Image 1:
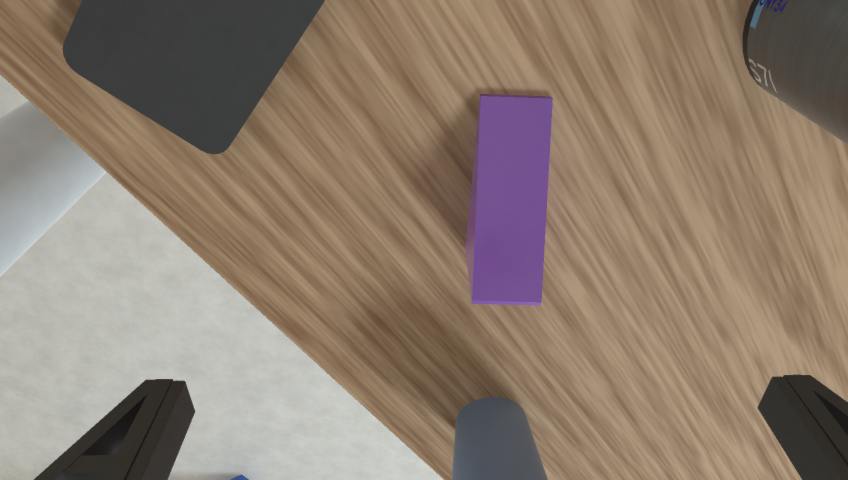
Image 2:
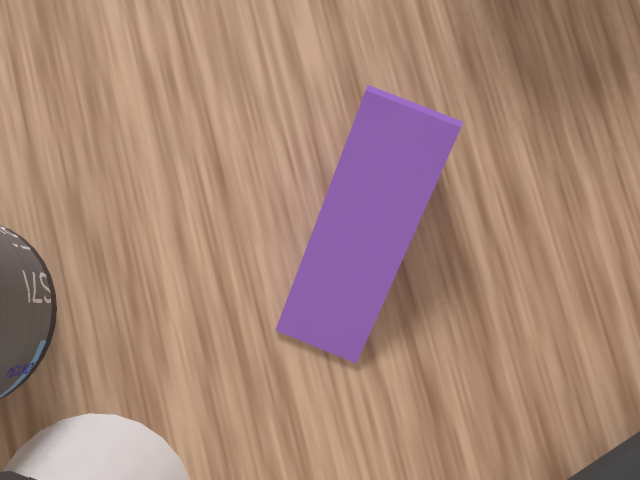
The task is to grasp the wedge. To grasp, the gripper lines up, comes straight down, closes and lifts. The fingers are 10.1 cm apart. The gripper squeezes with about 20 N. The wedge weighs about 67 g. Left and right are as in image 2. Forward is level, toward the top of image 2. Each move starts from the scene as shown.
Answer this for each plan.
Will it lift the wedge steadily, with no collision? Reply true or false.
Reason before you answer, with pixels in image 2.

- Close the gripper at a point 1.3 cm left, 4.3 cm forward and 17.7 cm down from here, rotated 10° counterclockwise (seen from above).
Open fingertips: (224, 270) and (494, 315)
Their height above the table: 1.2 cm
Way in: clear.
The fingers overlap it by 0.6 cm from their tips.
Width at the pads: 3.3 cm
Once gripped, the pads press on it about 10° from head-on.
Weight: about 67 g
Center of mass: (372, 205), 3.3 cm horizontally from the middle of where it's gripped
The pads can hold that.
Answer: true

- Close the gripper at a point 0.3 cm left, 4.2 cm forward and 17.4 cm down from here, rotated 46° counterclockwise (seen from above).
Open fingertips: (262, 358) and (508, 234)
Their height above the table: 1.6 cm
Way in: clear.
The fingers overlap it by 0.4 cm from their tips.
They meet a corner or a slope.
That's too steep for friction to hold.
Answer: false

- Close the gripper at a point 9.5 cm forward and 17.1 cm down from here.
Open fingertips: (264, 106) and (522, 195)
Their height above the table: 1.8 cm
Way in: clear.
The fingers overlap it by 2.7 cm from their tips.
Width at the pads: 3.3 cm
Once gripped, the pads press on it head-on.
Weight: about 67 g
Center of mass: (372, 205), 2.2 cm horizontally from the middle of where it's gripped
The pads can hold that.
Answer: true

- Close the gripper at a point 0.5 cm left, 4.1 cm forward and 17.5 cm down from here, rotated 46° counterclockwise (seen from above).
Open fingertips: (256, 360) and (501, 238)
Their height above the table: 1.4 cm
Way in: clear.
The fingers overlap it by 0.5 cm from their tips.
They meet a corner or a slope.
That's too steep for friction to hold.
Answer: false

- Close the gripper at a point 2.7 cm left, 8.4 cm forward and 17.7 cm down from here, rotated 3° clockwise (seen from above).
Open fingertips: (197, 136) and (445, 235)
Their height above the table: 1.2 cm
Way in: clear.
The fingers overlap it by 2.2 cm from their tips.
Width at the pads: 3.3 cm
Once gripped, the pads press on it head-on.
Weight: about 67 g
Center of mass: (372, 205), 0.1 cm horizontally from the middle of where it's gripped
The pads can hold that.
Answer: true
